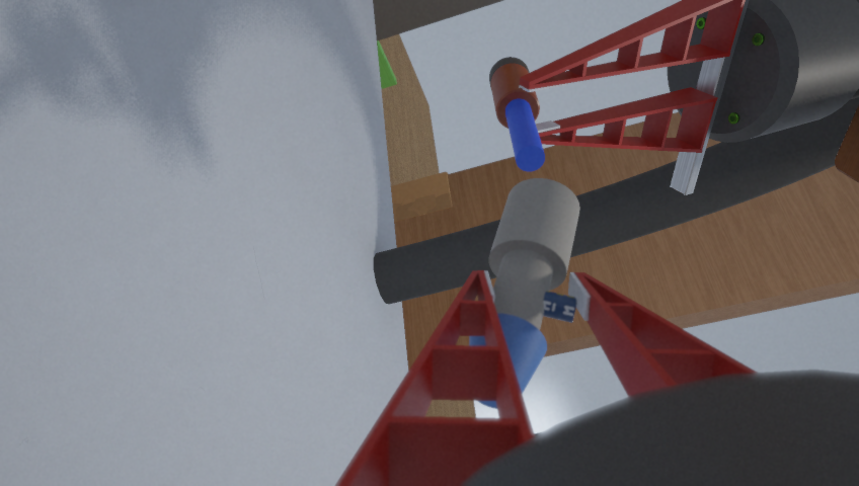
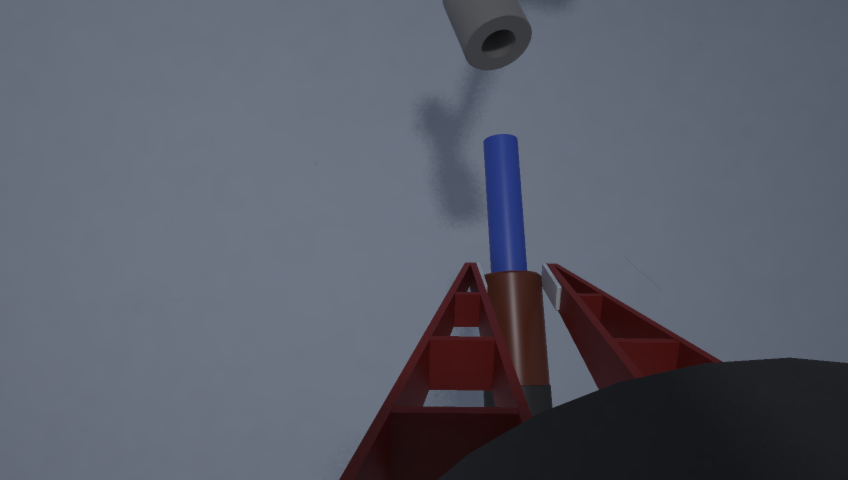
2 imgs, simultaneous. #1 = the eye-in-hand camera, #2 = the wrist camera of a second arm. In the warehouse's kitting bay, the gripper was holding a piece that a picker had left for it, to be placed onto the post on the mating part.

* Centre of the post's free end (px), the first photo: [530, 158]
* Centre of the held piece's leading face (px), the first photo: [543, 204]
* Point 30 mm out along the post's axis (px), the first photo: [543, 209]
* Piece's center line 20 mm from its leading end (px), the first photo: [529, 257]
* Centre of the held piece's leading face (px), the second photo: [498, 44]
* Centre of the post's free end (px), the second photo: [500, 140]
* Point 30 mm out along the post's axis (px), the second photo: [493, 42]
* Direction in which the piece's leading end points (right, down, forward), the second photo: [0.25, 0.83, -0.49]
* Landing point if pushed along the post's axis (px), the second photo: [505, 141]
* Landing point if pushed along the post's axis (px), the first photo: [530, 155]
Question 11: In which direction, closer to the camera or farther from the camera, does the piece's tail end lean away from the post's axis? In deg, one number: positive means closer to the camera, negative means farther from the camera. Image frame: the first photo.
-7
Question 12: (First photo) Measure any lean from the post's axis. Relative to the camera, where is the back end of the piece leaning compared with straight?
Away from the camera
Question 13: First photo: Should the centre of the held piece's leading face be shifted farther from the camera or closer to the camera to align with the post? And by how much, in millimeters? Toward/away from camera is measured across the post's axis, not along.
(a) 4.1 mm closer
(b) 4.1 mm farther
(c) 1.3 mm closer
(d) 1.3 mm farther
d
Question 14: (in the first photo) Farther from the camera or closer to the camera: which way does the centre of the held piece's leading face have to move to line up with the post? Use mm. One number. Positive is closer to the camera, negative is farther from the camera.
-1.3
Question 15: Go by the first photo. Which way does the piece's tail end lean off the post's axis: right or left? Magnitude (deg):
20° left
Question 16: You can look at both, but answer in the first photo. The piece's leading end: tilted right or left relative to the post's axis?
Right
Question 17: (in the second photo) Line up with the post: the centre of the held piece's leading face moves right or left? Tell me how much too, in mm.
1.3 mm left
